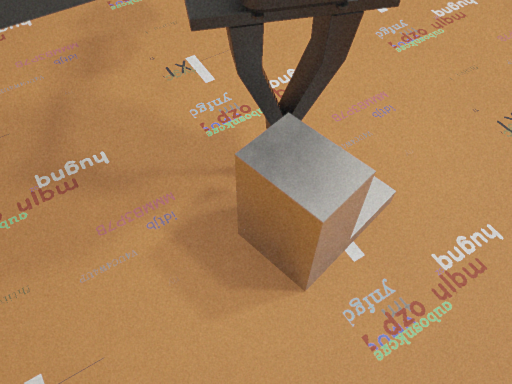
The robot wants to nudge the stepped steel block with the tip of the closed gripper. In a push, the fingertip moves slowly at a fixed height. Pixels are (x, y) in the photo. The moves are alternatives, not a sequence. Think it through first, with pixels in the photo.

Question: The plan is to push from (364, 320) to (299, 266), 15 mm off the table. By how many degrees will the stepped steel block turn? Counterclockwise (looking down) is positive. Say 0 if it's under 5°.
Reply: Center of mass: (304, 204)
Looking along the push, its line passes 22 mm left of the center of mass.
Pushing on the left turns it clockwise.
Answer: -18

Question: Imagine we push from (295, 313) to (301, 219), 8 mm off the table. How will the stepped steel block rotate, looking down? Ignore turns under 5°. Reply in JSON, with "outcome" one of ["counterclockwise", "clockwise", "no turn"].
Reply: Center of mass: (304, 204)
The line of the push goes through the center of mass.
The fingertip meets that side 38° from head-on, so it slides along it, and the force ends up right of the center of mass.
That turns it counterclockwise.
Answer: {"outcome": "counterclockwise"}
